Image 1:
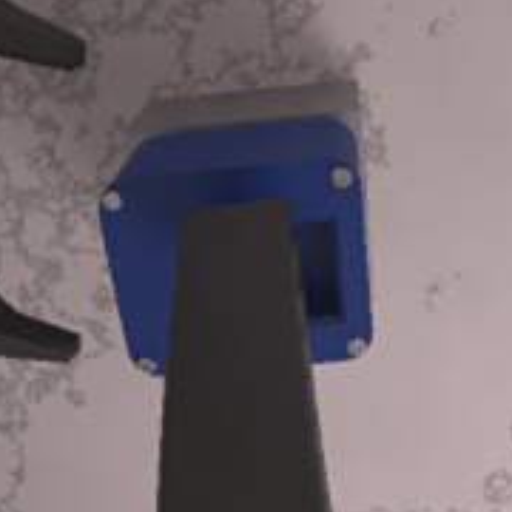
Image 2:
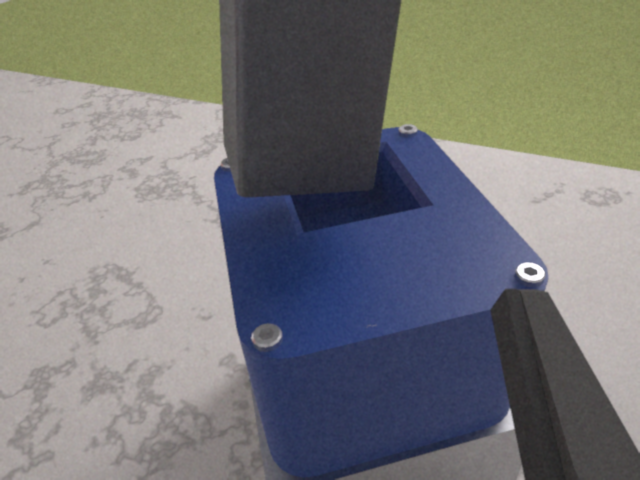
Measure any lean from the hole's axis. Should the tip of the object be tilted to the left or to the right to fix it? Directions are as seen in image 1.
The tip should be tilted to the right.
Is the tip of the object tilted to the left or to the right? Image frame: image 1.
The tip is tilted to the left.
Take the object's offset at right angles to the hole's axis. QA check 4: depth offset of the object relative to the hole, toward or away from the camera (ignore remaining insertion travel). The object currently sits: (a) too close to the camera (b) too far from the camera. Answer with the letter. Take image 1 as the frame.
a
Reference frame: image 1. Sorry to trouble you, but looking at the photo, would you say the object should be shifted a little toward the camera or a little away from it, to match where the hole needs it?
away
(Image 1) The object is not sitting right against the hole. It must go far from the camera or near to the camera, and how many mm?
Far from the camera, by 12 mm.
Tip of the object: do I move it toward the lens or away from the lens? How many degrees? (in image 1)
Away from the lens, 8°
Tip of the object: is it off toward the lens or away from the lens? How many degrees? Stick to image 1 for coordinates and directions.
Toward the lens, 8°
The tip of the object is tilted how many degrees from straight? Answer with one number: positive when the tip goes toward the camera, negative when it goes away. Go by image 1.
+8°
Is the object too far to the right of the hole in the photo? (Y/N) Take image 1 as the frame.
N
